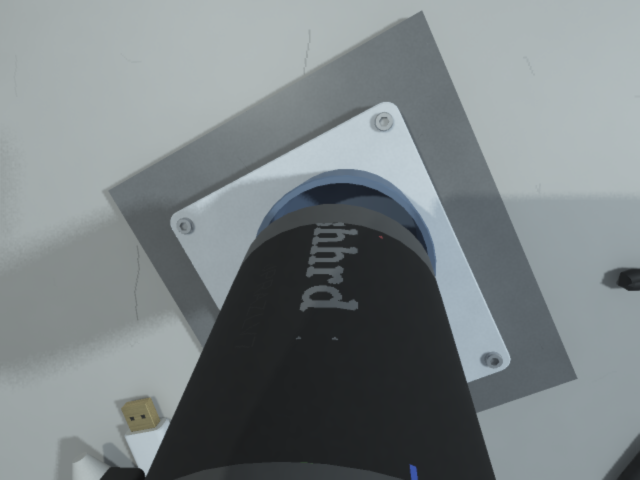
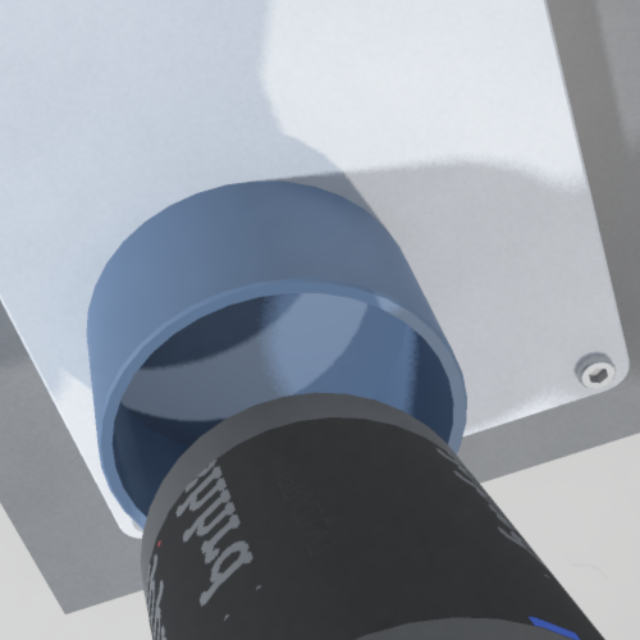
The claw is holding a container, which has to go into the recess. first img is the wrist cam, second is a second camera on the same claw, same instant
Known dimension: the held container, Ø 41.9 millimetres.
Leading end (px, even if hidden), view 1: (336, 285)
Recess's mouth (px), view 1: (341, 268)
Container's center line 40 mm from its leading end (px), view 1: (323, 467)
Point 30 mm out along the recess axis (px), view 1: (332, 315)
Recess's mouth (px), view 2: (282, 434)
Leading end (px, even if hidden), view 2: (309, 547)
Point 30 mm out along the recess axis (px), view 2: (332, 605)
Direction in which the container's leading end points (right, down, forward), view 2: [-0.02, -0.24, 0.97]
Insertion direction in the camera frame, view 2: [-0.03, -0.50, 0.86]
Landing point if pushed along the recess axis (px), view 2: (280, 446)
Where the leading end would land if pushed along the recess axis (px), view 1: (341, 261)

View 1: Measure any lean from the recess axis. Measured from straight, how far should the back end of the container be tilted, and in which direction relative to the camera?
16°, toward the camera

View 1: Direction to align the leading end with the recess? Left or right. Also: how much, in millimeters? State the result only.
Right, 0.4 mm

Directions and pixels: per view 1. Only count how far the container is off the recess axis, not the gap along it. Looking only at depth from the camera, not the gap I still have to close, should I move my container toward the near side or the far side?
Toward the far side.
